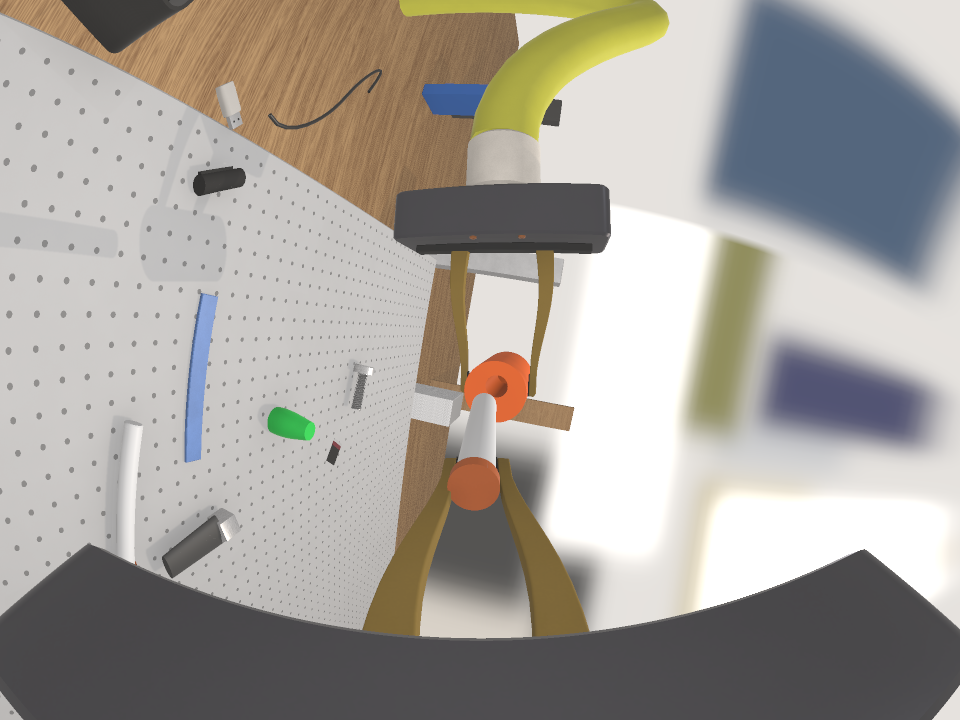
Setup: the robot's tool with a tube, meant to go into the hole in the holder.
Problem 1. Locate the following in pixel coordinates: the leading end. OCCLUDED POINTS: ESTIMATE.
[484, 404]
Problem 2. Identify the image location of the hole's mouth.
[496, 386]
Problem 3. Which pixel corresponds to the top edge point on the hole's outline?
[496, 375]
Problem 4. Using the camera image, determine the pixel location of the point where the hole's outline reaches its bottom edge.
[496, 397]
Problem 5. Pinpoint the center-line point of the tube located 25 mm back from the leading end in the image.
[482, 415]
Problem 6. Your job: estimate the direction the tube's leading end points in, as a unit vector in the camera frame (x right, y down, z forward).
[0.04, -0.14, 0.99]
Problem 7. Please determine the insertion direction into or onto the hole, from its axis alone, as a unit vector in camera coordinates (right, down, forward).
[0.21, -0.13, 0.97]
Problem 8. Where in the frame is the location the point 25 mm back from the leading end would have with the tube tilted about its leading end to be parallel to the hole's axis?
[475, 415]
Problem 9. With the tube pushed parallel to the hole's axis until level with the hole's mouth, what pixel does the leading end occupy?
[492, 393]
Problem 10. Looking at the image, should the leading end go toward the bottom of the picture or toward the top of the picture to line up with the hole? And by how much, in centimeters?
0.6 cm up
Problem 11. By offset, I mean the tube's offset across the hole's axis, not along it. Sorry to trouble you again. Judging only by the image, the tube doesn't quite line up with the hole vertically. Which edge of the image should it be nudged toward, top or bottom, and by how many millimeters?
Top, 6 mm
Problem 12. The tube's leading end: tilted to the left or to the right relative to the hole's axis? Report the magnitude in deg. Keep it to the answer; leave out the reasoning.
10 degrees left
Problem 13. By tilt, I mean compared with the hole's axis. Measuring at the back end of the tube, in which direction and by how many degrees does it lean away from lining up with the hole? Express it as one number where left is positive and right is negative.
-10°
